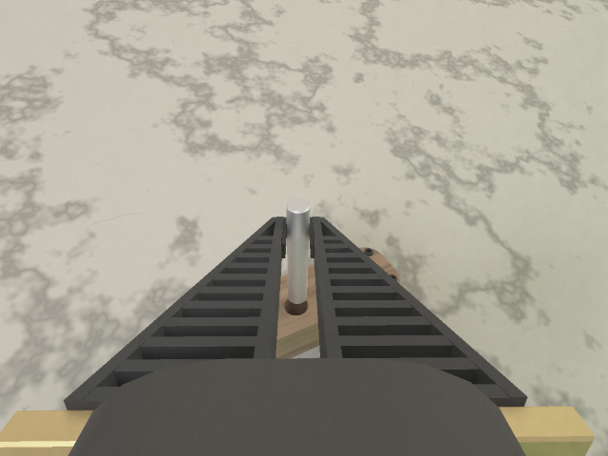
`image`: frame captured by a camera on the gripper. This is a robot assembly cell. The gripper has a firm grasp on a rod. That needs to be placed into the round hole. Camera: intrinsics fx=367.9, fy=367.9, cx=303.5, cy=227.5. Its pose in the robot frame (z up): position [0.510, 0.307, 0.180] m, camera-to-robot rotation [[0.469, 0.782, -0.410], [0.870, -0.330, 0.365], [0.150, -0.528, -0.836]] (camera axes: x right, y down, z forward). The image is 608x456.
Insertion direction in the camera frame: [-0.01, 0.75, 0.66]
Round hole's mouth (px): (295, 305)

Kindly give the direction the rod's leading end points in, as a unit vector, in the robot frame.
[0.31, -0.02, -0.95]
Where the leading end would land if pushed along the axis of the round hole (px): (297, 306)

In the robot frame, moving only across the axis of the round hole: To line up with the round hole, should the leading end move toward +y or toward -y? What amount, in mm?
0 mm
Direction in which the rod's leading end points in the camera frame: [-0.02, 0.75, 0.66]

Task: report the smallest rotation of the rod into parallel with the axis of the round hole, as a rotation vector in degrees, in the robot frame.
[0, 0, 0]

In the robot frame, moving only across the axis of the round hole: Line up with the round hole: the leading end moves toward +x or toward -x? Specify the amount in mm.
1 mm -x

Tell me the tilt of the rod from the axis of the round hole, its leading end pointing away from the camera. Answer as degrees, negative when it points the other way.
0
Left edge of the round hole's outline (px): (284, 305)

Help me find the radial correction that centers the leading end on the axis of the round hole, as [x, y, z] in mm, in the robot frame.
[-0.8, -0.2, -0.3]
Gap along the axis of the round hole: 7 mm
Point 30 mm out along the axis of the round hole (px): (295, 259)
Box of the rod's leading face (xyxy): [288, 290, 305, 303]
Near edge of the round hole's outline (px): (296, 315)
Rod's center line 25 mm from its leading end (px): (297, 256)
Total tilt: 0°
